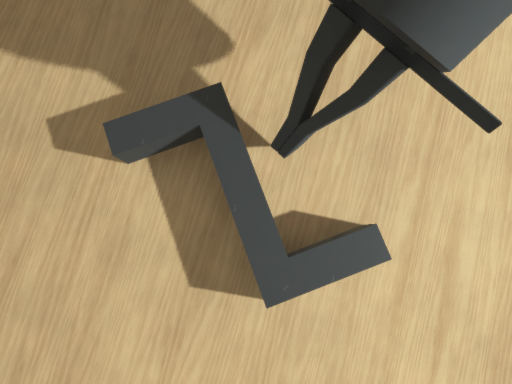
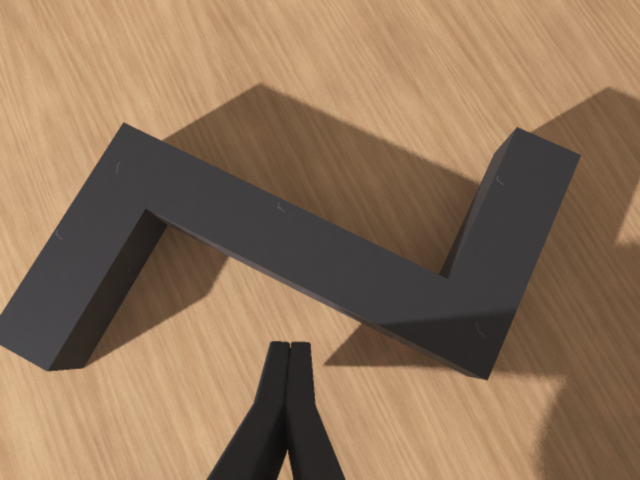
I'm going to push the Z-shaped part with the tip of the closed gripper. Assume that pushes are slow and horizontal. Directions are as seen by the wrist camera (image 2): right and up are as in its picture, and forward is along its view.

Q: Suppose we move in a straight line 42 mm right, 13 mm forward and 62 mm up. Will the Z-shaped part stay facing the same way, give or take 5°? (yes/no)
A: no

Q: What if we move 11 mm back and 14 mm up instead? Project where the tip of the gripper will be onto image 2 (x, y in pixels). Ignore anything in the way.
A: [288, 329]

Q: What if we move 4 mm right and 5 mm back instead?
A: [302, 373]

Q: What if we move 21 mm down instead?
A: [291, 440]

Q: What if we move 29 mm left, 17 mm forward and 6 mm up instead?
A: [205, 336]
